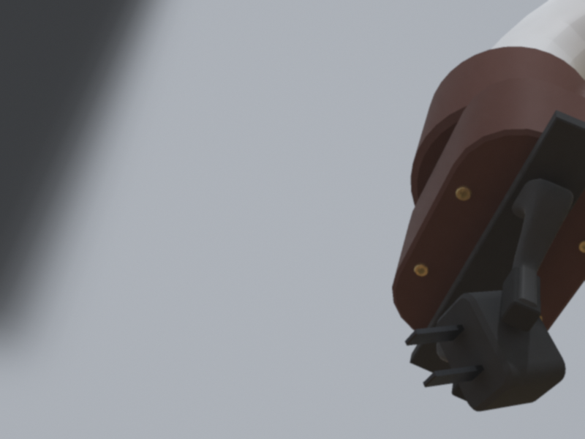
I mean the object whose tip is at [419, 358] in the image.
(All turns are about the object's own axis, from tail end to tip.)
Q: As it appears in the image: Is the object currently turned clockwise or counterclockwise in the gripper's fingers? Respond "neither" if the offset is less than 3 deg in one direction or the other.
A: Clockwise
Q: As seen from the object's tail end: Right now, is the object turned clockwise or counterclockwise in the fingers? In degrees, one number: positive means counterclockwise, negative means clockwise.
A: +11
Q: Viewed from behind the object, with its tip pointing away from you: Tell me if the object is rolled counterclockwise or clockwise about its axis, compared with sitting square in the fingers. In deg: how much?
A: Counterclockwise, 11 deg
